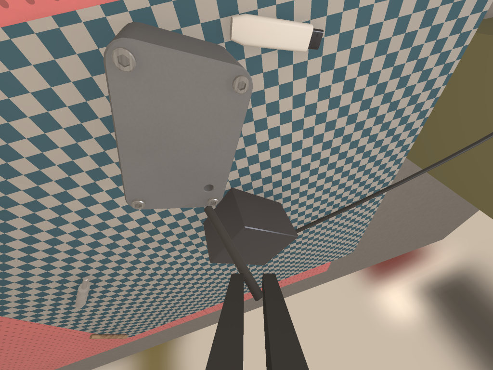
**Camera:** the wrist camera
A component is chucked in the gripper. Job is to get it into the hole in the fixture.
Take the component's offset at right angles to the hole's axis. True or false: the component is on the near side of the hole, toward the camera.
False
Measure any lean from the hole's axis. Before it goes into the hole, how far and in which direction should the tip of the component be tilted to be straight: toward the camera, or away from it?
14° away from the camera
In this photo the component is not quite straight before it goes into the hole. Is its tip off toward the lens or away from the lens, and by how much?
Toward the lens, 14°
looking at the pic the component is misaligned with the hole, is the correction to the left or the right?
to the right
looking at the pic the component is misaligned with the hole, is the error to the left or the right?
to the left
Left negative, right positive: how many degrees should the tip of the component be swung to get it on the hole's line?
16°
